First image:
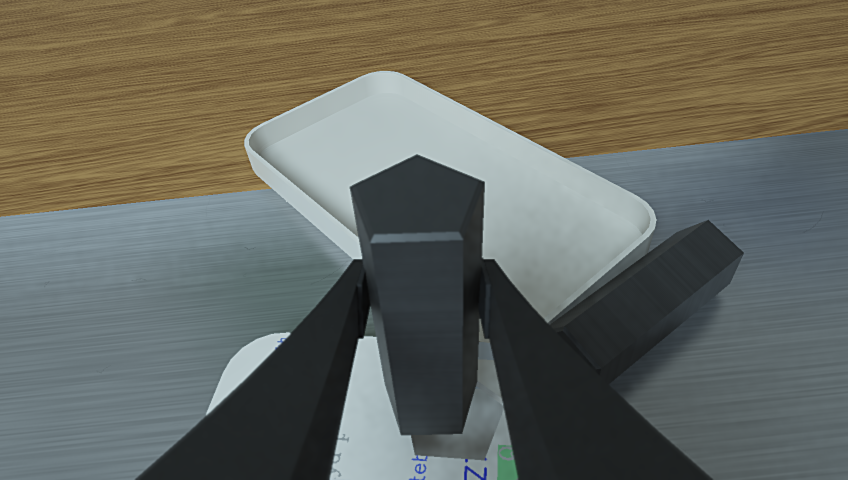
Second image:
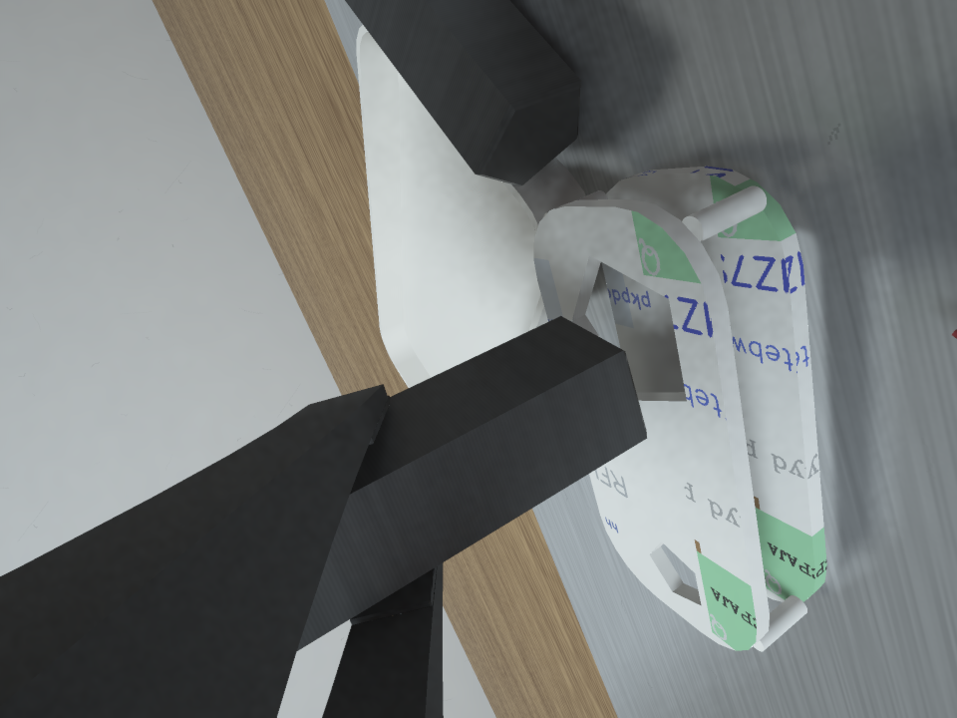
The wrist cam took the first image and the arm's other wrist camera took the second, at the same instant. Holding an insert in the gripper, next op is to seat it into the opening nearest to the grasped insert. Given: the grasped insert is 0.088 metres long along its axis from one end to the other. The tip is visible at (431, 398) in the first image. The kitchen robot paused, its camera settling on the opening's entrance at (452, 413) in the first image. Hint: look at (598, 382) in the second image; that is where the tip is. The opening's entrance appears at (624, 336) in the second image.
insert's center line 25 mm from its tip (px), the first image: (428, 355)
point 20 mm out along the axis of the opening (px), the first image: (450, 382)
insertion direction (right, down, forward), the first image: [0.07, 0.71, 0.70]
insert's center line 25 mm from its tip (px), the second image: (501, 434)
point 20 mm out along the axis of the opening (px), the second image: (549, 377)
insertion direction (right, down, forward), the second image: [0.84, -0.42, 0.34]
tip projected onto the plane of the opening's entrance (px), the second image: (629, 364)
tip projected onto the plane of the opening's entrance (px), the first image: (432, 412)

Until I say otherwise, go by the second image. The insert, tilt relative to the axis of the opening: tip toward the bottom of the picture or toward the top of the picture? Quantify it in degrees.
1 deg down

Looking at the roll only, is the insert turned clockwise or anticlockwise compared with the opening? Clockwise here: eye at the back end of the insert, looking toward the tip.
anticlockwise

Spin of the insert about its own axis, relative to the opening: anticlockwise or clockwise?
anticlockwise

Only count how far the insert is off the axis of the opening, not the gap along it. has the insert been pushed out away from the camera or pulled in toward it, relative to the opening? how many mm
pushed out away from the camera, 4 mm

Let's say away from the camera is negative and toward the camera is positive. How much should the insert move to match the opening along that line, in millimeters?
+4 mm

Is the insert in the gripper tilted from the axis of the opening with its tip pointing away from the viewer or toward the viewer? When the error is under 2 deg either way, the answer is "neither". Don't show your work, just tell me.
neither

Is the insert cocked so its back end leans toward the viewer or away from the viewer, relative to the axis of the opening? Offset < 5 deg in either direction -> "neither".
neither

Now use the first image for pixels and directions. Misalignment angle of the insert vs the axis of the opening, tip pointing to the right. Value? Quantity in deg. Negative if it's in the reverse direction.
-1
